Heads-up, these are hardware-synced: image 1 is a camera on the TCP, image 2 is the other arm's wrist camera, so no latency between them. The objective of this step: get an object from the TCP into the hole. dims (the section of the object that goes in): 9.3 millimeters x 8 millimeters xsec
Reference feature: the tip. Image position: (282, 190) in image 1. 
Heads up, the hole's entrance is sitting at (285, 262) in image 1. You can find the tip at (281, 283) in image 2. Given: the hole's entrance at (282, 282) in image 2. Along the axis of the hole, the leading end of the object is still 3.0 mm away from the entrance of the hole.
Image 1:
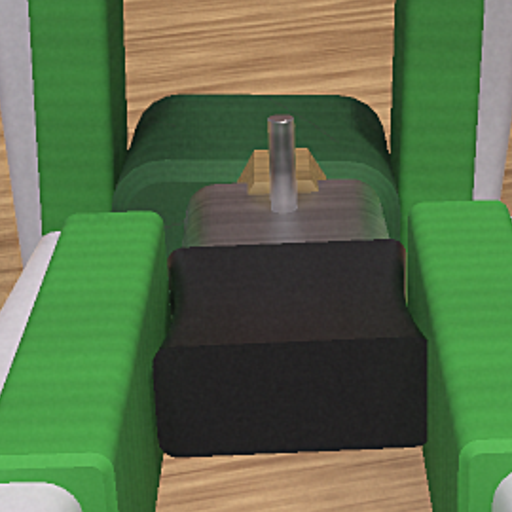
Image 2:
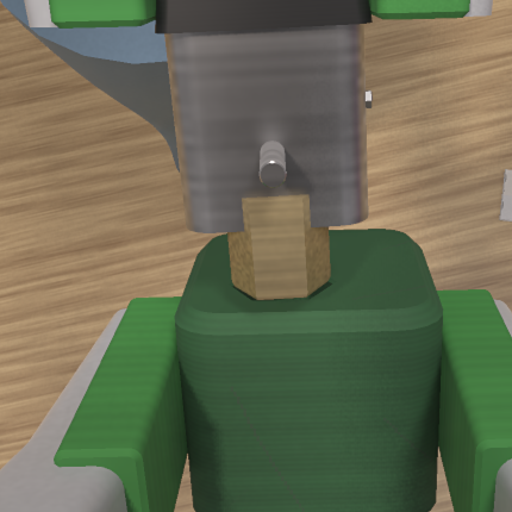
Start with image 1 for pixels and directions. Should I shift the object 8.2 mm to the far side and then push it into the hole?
Not yet. Twist the object 2.5° clockwise, as seen from its rear end. Then make that move, and slide it straight in.
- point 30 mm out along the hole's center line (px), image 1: (285, 419)
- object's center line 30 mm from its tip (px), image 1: (290, 331)
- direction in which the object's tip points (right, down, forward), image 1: [-0.04, -0.37, 0.93]
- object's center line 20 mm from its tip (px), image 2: (266, 62)
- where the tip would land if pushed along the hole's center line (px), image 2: (283, 313)
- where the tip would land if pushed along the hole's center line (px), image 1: (282, 179)
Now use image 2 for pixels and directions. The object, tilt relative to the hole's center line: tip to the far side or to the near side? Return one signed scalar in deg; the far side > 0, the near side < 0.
0.6
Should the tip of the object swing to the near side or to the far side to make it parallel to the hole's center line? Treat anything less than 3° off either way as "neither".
neither
